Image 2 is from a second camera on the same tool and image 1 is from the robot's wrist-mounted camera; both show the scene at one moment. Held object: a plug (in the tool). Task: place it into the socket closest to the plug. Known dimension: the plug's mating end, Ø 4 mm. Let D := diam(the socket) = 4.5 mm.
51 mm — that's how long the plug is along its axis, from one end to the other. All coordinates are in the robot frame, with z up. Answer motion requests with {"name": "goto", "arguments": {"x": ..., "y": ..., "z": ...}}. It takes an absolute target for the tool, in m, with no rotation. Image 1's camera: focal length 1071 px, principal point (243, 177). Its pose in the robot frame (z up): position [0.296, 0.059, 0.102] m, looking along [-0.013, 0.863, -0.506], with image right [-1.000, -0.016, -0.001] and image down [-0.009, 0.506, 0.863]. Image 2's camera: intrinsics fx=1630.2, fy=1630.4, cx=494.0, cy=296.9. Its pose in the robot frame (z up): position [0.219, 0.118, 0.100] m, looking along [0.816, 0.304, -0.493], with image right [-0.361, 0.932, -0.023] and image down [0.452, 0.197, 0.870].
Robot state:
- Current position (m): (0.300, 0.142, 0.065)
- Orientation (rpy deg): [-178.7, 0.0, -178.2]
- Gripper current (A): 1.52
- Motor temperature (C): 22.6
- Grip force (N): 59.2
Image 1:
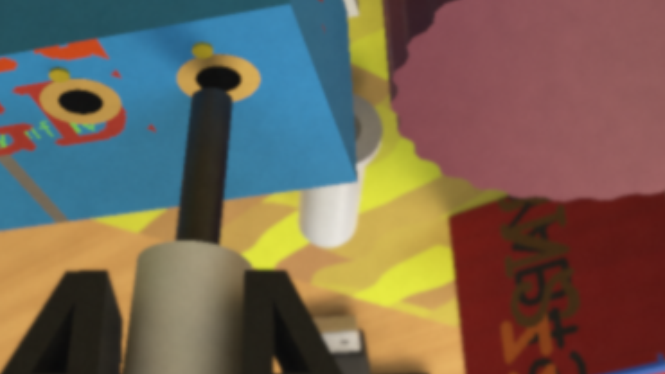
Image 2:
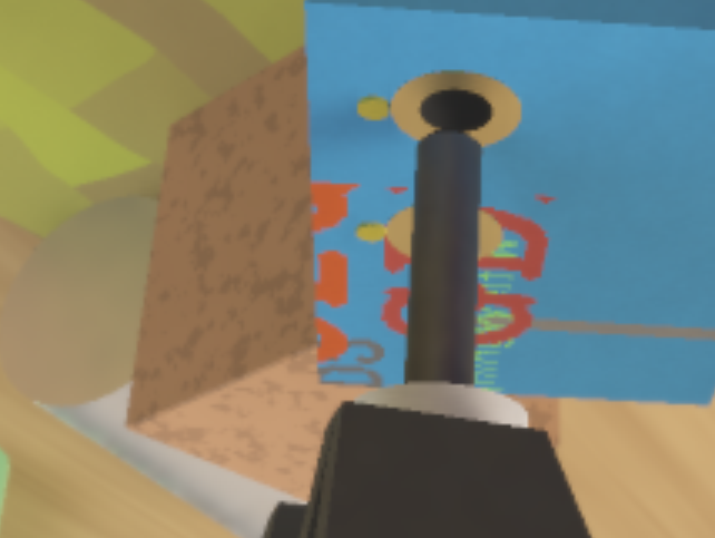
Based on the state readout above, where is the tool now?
(0.300, 0.142, 0.065)
